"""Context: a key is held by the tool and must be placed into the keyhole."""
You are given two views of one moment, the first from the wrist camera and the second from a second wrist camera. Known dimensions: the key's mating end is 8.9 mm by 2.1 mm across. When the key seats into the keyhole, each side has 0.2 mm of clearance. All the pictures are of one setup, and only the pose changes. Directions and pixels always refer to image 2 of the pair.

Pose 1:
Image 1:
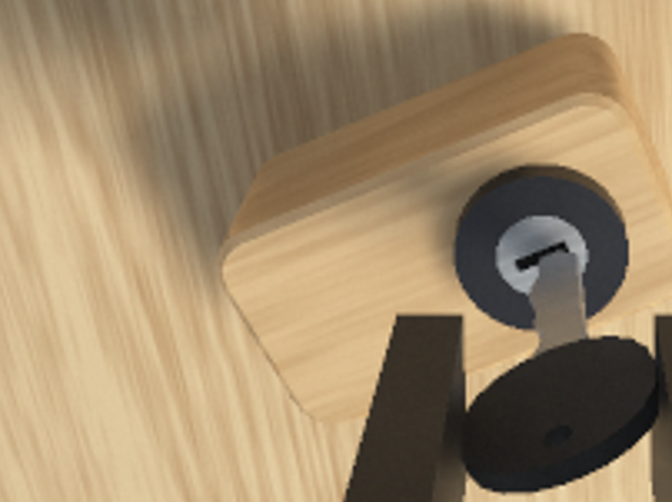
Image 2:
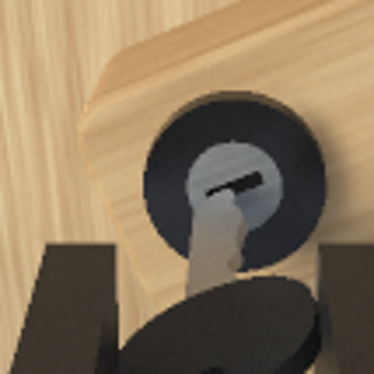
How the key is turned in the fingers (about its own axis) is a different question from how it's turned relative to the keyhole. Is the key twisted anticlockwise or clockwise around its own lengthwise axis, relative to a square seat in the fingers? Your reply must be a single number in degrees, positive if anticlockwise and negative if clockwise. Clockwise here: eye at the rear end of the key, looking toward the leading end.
22
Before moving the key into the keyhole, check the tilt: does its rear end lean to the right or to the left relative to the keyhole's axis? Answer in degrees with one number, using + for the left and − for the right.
0
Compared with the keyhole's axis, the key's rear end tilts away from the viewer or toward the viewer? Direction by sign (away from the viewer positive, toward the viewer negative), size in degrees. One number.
4
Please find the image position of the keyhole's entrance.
(234, 187)
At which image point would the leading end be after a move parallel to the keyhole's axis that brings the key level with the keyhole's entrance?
(224, 191)

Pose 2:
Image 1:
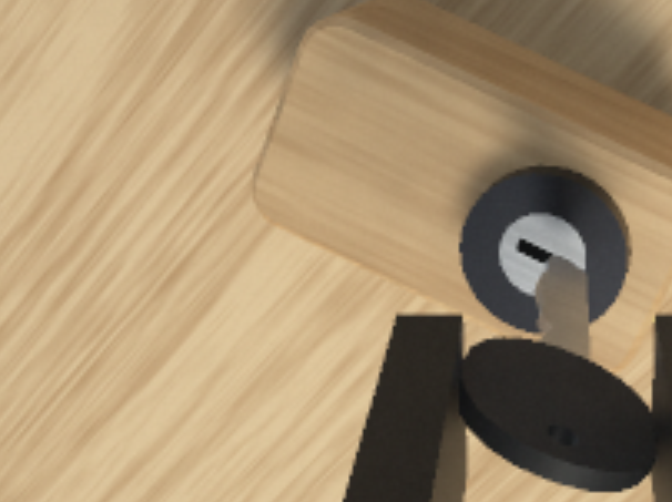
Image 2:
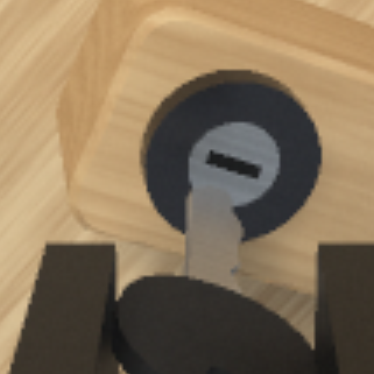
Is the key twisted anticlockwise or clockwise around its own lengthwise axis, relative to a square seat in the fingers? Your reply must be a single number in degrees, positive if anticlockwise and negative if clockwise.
-22
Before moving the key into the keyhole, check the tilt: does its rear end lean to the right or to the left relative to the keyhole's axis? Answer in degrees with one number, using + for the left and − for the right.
8
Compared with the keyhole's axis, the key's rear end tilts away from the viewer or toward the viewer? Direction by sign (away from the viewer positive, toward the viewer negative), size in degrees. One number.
-7
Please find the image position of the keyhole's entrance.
(233, 164)
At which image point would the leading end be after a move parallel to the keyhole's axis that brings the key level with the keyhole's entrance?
(210, 175)

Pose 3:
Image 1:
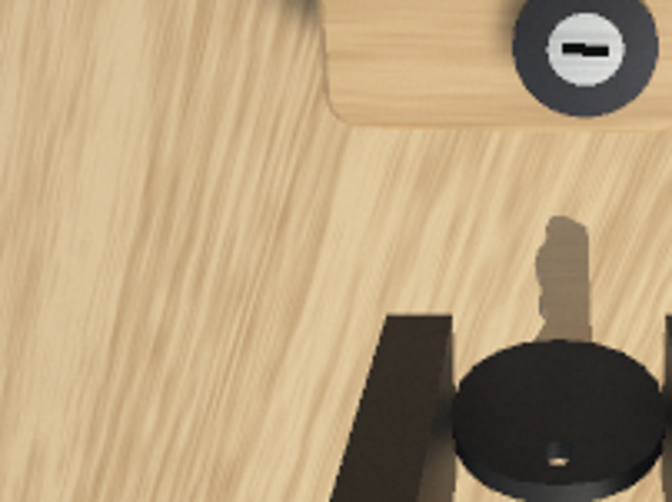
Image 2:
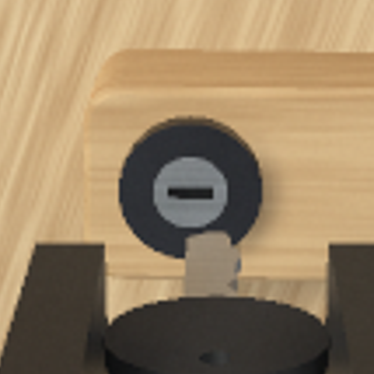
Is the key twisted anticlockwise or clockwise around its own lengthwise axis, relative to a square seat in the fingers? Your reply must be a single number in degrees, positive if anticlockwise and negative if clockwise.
0
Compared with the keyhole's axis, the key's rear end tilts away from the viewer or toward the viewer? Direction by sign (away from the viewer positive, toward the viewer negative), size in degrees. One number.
-6
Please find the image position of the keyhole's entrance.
(190, 192)
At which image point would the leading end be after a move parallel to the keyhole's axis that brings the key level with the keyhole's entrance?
(216, 138)
